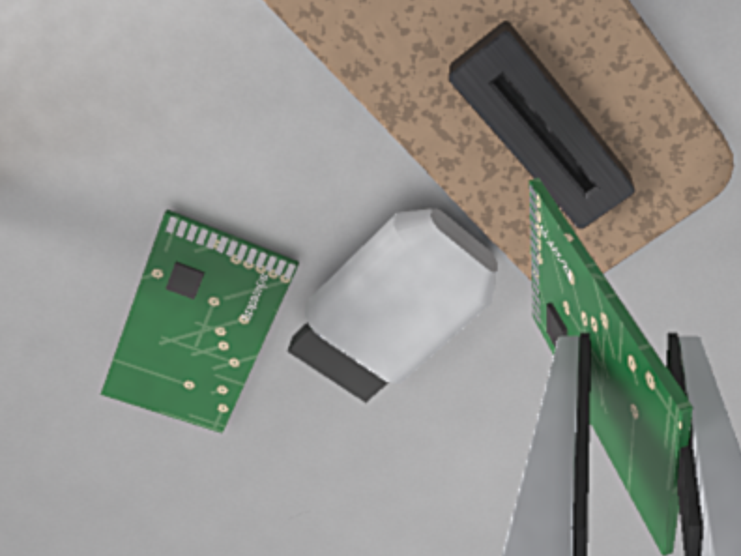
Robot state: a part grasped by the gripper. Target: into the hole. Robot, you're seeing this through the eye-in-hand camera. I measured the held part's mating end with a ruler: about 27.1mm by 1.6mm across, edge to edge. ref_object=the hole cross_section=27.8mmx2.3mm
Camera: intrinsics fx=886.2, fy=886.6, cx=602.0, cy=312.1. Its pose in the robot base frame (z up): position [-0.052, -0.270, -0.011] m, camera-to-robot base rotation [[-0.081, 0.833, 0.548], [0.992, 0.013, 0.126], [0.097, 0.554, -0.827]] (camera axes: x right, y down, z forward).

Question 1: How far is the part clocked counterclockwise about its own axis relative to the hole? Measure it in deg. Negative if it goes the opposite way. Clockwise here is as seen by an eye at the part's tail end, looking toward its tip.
-36
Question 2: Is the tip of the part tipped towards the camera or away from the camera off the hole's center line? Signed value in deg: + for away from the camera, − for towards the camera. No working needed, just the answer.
-7
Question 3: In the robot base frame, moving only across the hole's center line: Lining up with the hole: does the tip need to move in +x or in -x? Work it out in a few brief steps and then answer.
Move right ≈ 3.6 mm, along [-0.12, 0.99, 0.00]
Move away from the camera ≈ -6.7 mm, along [0.99, 0.12, 0.00]
x: 3.6 × -0.12 + -6.7 × 0.99 = -7.1 mm
Answer: -x
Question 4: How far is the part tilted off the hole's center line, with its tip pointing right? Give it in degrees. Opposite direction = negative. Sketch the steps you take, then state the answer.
Tip at (535, 251)
30 mm back along its center line: (607, 372)
If it were straight, that would be at (543, 363)
The difference has a component of 64.1 px right
At about 7.42 px/mm, that's 64.1 / 7.42 = 8.6 mm
Its tail end leans asin(8.6 / 30) = 17° that way, so its tip points left
Answer: -17
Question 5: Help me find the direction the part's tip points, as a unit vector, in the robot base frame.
[-0.09, -0.30, -0.95]
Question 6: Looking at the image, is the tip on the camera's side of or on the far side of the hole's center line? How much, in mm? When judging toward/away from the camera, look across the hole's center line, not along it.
far side, 6.7 mm
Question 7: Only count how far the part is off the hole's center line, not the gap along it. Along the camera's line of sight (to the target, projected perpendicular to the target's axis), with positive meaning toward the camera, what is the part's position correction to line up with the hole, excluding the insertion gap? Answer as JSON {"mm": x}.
{"mm": 6.7}
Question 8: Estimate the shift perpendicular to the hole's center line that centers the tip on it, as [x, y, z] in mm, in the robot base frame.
[-7.1, 2.8, 0.0]
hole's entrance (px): (546, 138)
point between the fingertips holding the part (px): (628, 353)
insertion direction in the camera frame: [-0.10, -0.55, 0.83]
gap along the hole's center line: 29.6 mm
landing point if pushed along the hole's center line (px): (529, 173)
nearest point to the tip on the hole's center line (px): (554, 212)
